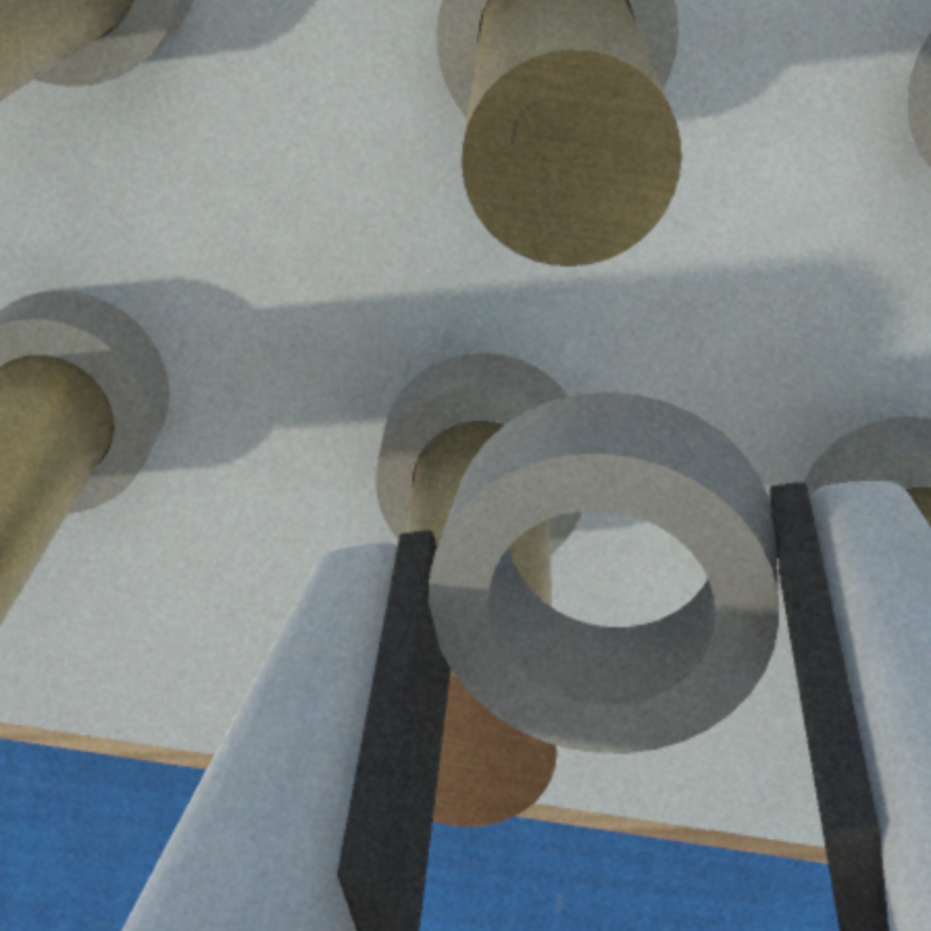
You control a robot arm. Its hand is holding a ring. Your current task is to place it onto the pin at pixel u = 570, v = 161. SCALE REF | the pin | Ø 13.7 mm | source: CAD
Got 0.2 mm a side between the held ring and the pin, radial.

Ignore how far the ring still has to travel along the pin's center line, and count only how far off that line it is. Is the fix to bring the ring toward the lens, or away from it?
Toward the lens, 25 mm.
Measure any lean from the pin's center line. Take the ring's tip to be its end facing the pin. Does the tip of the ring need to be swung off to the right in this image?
No.
